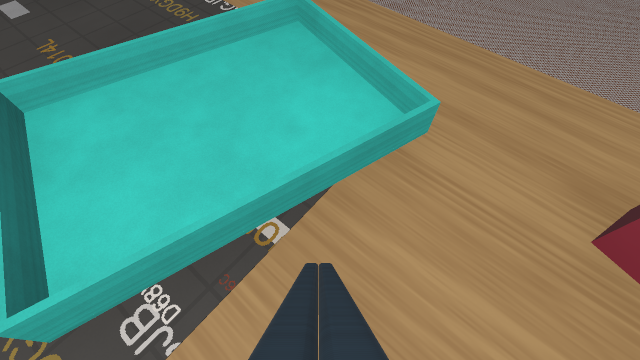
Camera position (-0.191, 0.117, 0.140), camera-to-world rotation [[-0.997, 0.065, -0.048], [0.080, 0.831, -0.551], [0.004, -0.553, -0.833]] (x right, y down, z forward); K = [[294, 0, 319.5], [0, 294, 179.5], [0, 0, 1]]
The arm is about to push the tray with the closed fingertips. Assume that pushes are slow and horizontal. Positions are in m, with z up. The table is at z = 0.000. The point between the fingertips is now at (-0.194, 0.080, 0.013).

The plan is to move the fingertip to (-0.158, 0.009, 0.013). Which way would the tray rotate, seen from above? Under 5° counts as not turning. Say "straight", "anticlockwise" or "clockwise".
straight

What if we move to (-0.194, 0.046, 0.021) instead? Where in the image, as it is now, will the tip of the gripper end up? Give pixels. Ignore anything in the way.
(312, 195)
